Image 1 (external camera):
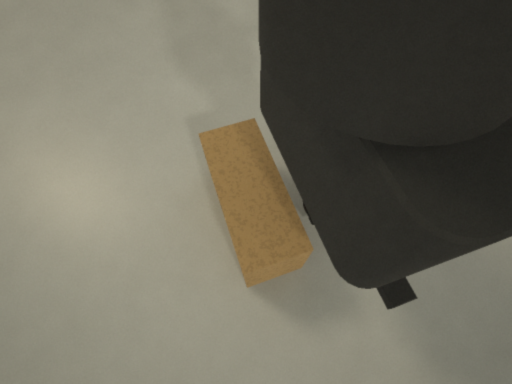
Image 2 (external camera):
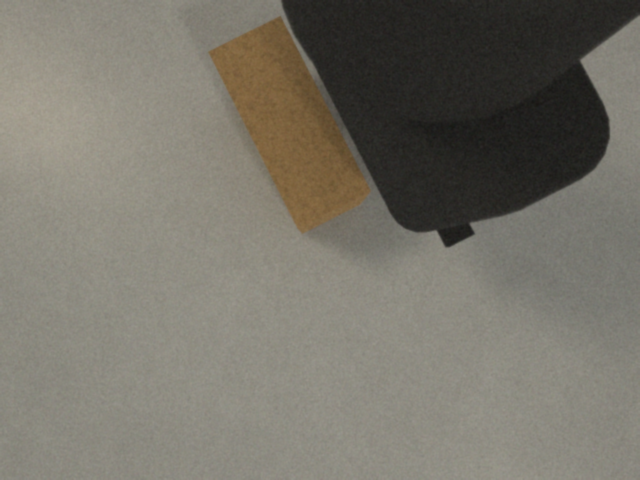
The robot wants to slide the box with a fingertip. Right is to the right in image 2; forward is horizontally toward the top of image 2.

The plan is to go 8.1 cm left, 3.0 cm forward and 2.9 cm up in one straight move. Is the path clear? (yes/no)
no
